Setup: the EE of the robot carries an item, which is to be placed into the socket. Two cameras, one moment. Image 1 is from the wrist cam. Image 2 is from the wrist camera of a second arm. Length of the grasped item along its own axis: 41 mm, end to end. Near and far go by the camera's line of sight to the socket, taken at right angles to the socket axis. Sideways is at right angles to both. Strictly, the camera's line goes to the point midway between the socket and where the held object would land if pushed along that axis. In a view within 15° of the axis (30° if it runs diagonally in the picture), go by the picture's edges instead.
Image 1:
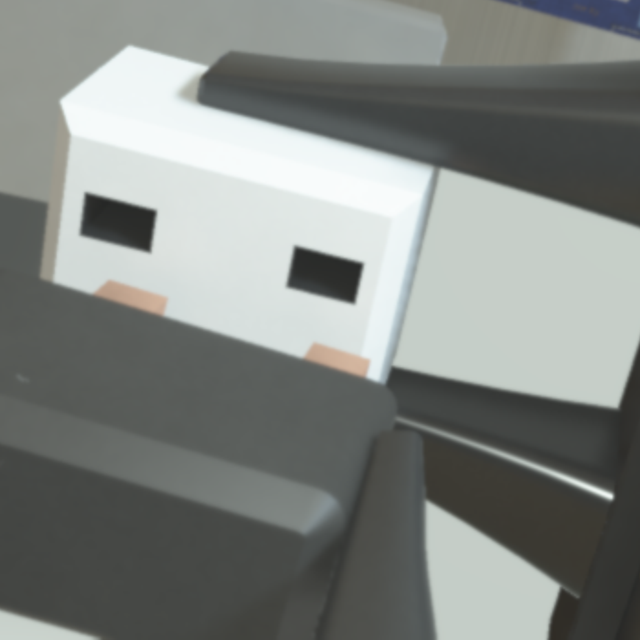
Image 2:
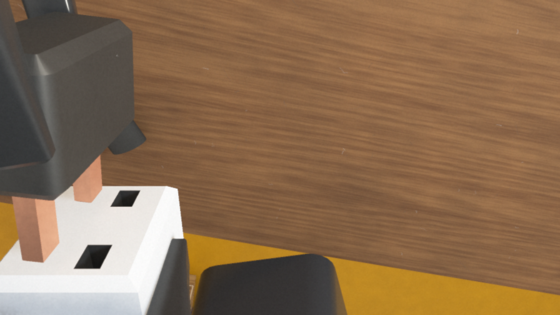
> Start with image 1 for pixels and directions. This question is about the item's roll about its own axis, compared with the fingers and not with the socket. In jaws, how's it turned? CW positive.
+16°
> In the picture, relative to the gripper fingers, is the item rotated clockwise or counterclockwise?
It's rotated clockwise.
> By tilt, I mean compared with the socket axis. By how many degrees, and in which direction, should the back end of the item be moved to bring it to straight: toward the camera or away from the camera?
5°, away from the camera
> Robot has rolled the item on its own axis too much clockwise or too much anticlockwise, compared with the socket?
clockwise
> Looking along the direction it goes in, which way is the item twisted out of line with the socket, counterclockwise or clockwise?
It's twisted 2° clockwise out of line.
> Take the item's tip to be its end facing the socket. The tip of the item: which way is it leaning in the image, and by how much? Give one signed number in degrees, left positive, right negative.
-4°
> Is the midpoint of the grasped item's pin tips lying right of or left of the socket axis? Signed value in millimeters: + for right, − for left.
6
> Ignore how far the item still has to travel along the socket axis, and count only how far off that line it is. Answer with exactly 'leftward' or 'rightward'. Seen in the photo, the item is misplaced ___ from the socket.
rightward
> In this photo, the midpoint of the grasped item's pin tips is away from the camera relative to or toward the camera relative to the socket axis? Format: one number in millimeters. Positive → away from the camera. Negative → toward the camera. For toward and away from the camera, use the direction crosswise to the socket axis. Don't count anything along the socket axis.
6
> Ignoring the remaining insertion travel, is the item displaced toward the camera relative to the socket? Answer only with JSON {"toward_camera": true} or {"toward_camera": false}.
{"toward_camera": false}
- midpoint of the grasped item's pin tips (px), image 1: (238, 334)
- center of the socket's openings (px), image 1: (222, 249)
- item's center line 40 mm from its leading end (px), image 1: (71, 539)
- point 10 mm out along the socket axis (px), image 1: (190, 293)
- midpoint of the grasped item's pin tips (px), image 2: (67, 222)
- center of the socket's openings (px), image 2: (111, 224)
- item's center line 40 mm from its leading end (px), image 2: (48, 33)
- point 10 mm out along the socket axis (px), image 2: (103, 187)
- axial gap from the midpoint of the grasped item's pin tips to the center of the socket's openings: 4 mm
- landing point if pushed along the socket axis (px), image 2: (71, 235)
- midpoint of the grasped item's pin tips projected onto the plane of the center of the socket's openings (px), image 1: (248, 318)
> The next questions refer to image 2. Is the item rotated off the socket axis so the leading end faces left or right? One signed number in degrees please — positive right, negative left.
-7
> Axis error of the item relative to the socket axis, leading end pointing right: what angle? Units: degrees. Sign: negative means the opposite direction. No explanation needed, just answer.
-7
